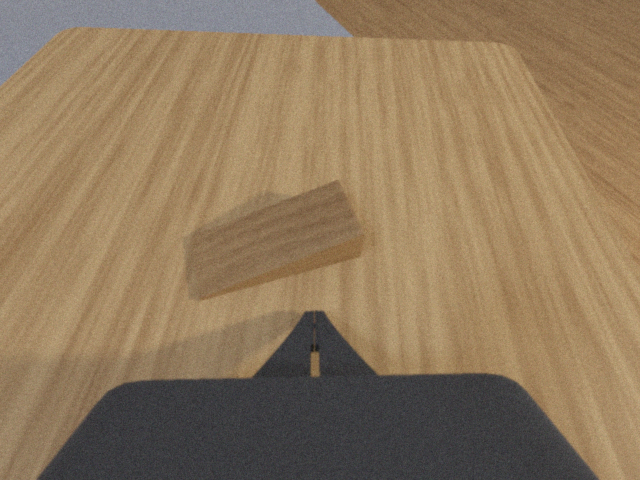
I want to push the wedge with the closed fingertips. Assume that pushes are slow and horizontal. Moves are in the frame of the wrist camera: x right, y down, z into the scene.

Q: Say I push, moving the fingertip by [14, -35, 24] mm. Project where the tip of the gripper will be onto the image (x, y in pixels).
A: [339, 240]

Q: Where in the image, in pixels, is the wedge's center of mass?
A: [293, 235]

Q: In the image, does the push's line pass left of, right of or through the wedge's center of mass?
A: Right of it

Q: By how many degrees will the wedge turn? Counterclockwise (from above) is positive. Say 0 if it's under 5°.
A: 16
